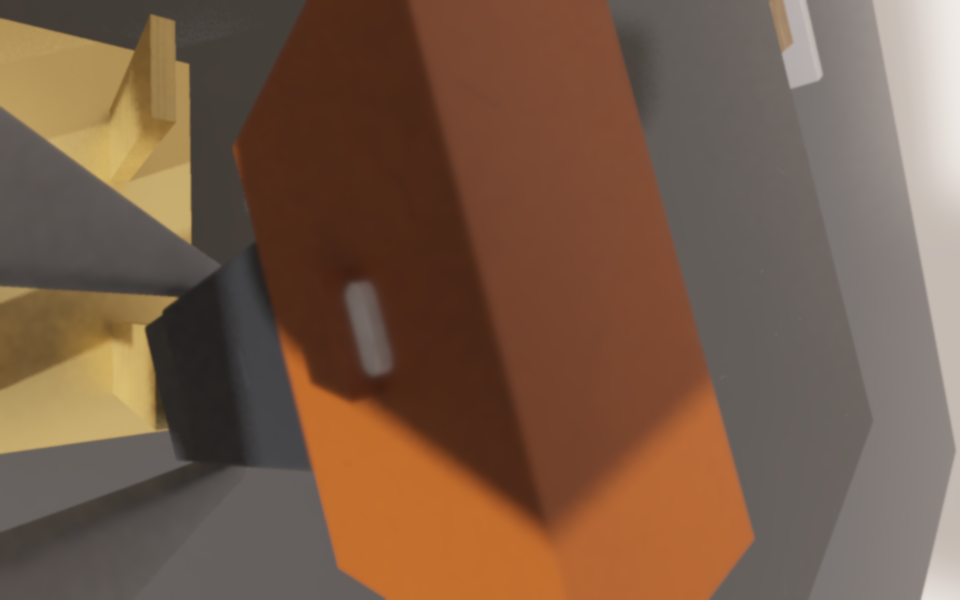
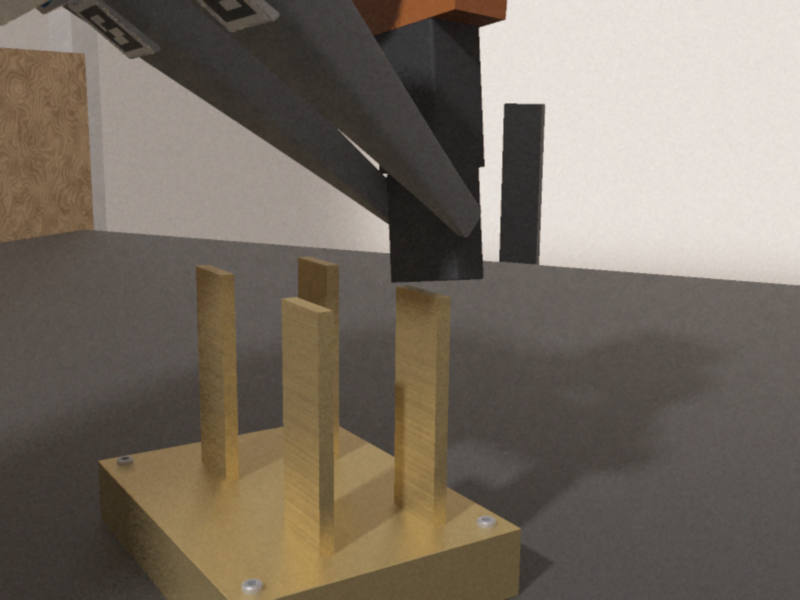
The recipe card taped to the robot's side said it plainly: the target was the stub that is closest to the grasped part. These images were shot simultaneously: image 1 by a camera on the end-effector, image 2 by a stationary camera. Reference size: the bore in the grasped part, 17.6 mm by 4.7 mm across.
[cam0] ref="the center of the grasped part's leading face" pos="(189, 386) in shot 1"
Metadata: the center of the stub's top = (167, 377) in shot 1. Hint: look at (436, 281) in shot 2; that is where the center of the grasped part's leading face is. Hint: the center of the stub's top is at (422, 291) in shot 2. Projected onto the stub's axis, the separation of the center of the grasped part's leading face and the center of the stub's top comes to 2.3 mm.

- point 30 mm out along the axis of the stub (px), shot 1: (220, 400)
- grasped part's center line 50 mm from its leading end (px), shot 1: (343, 341)
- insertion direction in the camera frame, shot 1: [-0.64, 0.02, 0.77]
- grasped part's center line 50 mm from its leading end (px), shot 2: (426, 52)
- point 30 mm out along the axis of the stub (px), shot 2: (424, 153)
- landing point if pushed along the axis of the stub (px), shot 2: (436, 291)
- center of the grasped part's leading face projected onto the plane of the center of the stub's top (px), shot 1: (185, 384)
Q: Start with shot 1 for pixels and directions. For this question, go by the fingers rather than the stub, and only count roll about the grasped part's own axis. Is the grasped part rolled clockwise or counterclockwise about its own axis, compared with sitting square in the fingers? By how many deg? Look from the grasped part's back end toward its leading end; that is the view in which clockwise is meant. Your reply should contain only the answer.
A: counterclockwise, 9°
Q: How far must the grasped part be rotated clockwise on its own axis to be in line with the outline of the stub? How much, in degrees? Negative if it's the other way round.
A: 9
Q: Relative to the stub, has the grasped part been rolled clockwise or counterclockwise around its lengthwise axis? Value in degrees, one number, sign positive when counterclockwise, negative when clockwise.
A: 9
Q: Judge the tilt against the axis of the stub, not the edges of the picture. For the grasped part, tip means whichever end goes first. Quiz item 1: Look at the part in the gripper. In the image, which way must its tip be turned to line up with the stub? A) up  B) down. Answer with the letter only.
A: A
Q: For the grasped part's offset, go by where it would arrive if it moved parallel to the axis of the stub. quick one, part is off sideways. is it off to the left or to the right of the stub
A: to the right
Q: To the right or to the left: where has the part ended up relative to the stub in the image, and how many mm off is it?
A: To the right, 2.6 mm
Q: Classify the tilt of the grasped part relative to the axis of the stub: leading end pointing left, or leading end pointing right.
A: left
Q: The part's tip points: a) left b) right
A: a
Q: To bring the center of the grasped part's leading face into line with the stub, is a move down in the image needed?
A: no
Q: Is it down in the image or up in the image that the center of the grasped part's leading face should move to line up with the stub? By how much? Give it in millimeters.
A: up, 1.4 mm
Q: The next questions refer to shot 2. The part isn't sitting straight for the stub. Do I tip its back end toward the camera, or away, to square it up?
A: Toward
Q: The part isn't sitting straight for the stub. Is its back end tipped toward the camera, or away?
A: Away
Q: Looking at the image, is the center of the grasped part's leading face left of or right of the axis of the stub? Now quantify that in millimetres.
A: right, 3.0 mm
